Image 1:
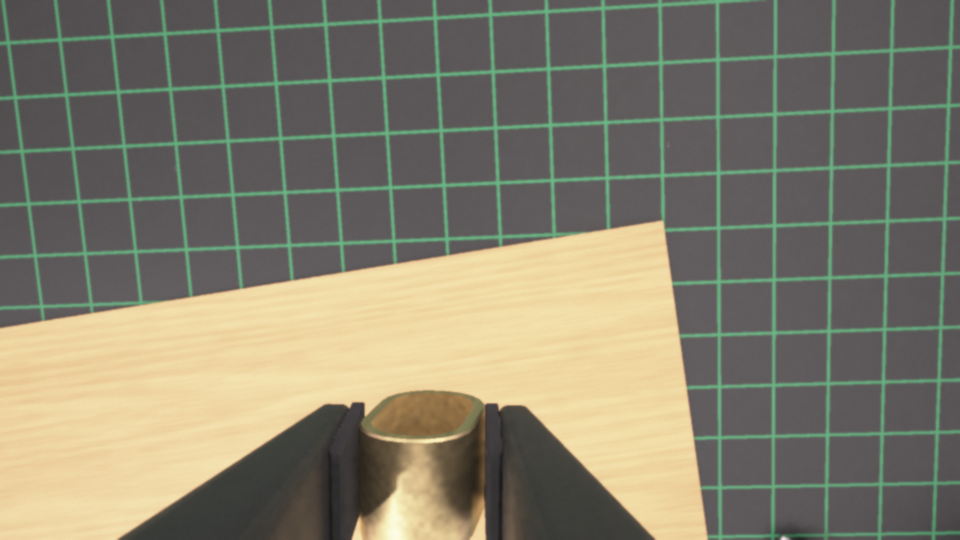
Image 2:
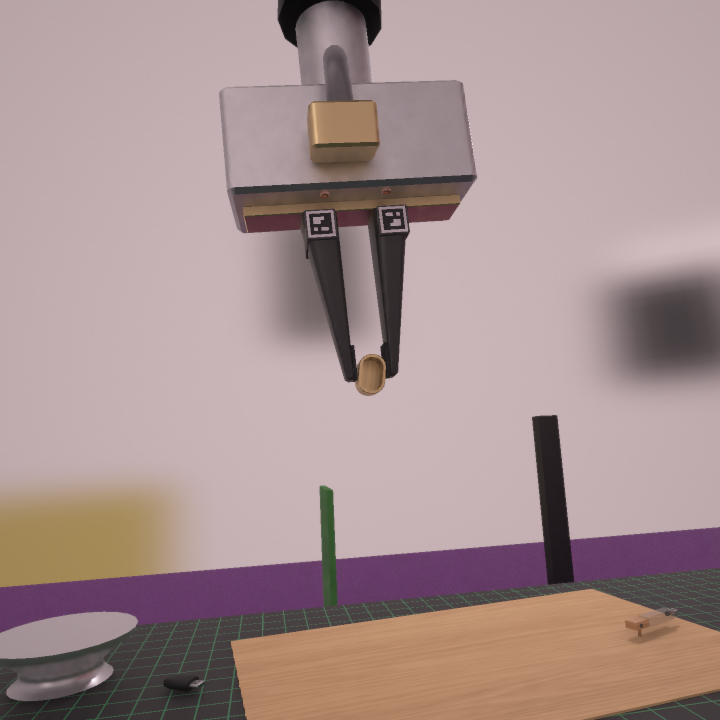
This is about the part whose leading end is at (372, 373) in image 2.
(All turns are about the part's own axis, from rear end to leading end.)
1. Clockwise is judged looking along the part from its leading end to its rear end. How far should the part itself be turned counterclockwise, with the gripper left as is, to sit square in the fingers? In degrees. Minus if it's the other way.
11.0
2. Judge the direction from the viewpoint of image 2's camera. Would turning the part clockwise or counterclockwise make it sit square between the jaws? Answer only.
counterclockwise
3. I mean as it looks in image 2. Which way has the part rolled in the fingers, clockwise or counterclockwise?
clockwise
